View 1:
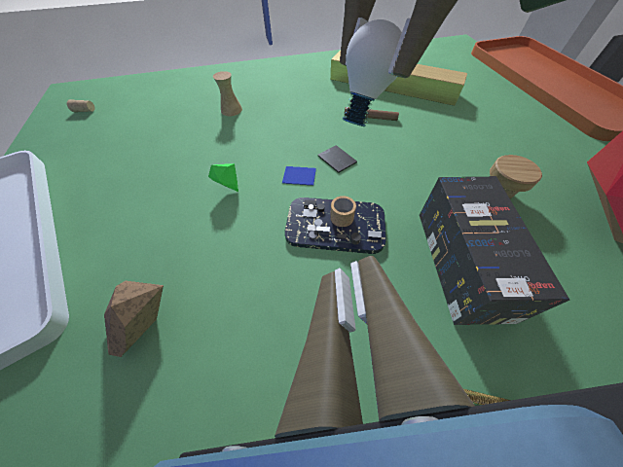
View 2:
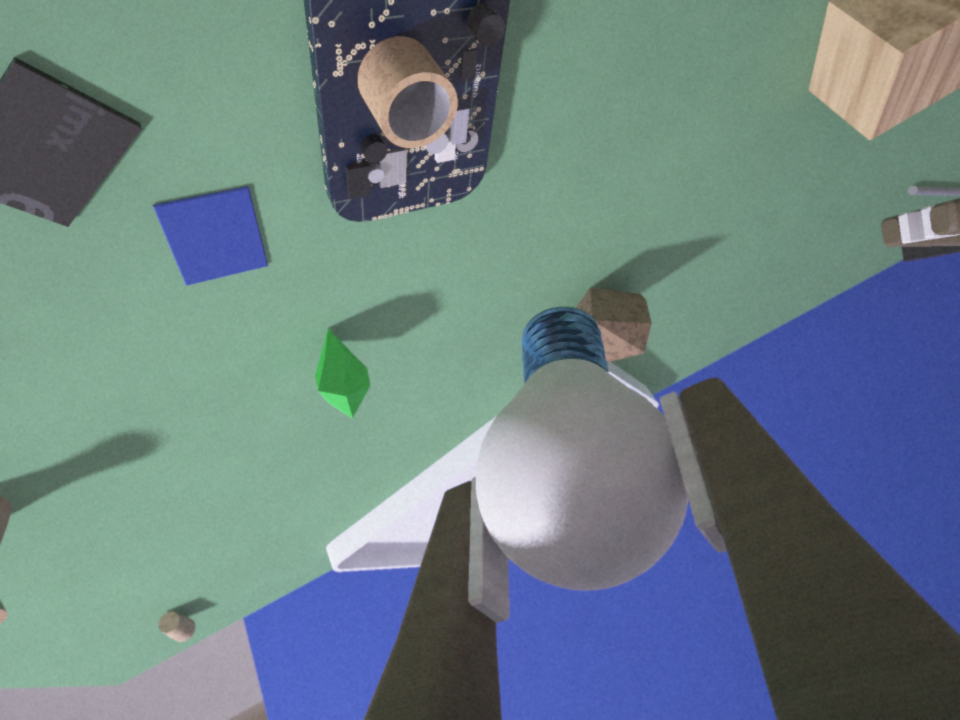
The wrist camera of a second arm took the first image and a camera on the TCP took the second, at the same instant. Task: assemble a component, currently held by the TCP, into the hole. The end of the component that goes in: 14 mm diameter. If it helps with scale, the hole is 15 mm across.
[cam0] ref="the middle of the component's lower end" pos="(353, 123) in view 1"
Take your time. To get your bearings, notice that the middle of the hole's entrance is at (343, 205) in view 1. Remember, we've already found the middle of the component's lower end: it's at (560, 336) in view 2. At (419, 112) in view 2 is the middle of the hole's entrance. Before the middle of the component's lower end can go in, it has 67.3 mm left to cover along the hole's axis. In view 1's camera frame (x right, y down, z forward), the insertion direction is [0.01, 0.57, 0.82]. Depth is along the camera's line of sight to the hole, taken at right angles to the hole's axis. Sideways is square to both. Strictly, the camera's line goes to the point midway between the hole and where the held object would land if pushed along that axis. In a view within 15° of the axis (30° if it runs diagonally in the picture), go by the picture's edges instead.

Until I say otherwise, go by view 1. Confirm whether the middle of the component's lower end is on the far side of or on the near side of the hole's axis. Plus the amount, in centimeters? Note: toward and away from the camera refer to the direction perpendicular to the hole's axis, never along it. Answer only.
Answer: 0.06 cm to the far side
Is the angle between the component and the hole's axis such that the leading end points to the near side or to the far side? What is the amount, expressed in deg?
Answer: 28 degrees to the near side
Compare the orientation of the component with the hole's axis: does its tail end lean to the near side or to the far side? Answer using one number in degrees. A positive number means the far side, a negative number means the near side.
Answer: 28
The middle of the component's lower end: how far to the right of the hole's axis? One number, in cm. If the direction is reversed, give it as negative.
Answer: -0.05
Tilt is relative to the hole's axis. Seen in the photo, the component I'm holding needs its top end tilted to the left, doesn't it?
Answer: Yes
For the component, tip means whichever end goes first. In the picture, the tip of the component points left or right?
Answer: left
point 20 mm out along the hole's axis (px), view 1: (346, 186)
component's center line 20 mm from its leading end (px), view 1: (367, 82)
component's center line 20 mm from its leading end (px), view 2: (571, 420)
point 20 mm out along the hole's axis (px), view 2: (455, 166)
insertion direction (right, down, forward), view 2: [-0.43, -0.77, 0.48]
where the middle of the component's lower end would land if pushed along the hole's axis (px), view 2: (416, 114)
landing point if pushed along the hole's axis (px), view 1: (343, 204)
